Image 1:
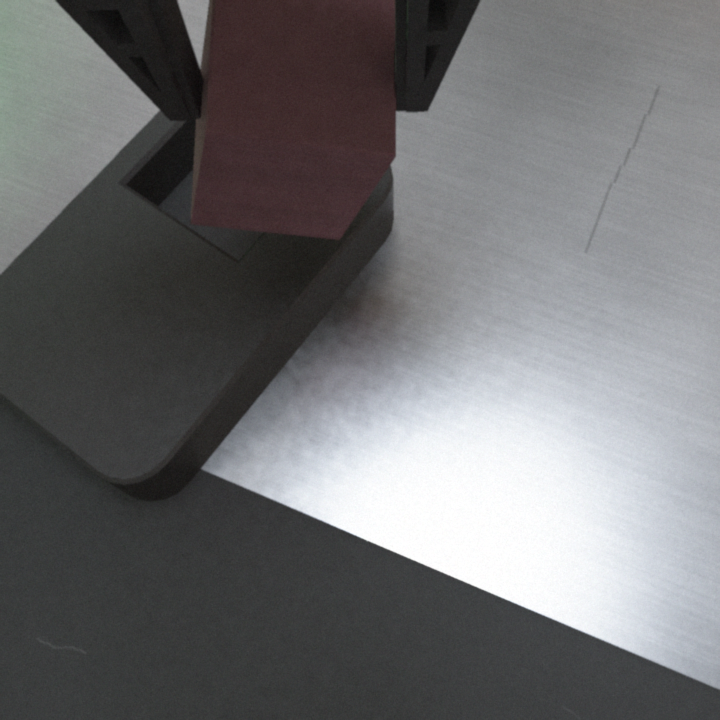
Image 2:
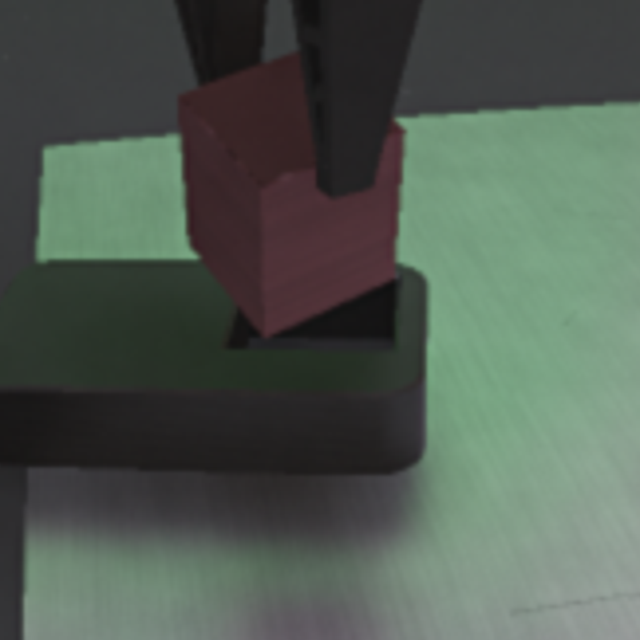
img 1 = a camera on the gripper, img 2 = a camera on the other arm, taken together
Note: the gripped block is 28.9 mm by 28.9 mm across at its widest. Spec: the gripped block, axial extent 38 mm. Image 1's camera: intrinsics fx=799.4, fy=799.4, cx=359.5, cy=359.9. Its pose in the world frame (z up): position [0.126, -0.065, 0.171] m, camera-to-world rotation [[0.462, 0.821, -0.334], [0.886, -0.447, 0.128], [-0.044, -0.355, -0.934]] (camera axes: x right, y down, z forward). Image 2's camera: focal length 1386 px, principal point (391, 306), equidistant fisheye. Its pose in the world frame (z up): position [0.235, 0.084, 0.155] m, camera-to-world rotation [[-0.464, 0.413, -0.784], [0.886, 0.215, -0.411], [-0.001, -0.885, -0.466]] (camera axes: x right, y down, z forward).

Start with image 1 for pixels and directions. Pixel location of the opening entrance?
(227, 166)

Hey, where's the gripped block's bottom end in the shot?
(268, 163)

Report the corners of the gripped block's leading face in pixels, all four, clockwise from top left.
(200, 89), (338, 109), (336, 238), (192, 223)

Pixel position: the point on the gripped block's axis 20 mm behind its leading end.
(286, 113)

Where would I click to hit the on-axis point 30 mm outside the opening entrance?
(196, 75)

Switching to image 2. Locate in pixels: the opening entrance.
(315, 308)

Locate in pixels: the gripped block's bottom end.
(289, 262)

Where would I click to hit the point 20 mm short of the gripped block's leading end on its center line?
(289, 185)

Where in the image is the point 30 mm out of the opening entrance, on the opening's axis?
(311, 176)

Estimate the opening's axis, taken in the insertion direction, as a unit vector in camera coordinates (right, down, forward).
[0.00, 0.88, 0.47]

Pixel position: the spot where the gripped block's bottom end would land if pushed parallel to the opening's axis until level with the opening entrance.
(293, 351)

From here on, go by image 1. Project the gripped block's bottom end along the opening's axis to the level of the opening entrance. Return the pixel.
(282, 215)

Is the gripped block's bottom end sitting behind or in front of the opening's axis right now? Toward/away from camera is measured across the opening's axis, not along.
In front

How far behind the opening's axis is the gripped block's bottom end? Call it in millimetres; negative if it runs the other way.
-16.5

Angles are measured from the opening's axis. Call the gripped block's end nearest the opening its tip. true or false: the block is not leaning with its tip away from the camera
false

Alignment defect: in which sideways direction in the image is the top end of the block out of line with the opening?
Right

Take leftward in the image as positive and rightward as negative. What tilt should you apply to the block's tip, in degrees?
-14.2°

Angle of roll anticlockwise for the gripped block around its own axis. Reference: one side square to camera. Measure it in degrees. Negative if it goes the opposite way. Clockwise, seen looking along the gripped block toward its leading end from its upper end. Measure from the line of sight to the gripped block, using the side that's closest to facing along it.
+15.7
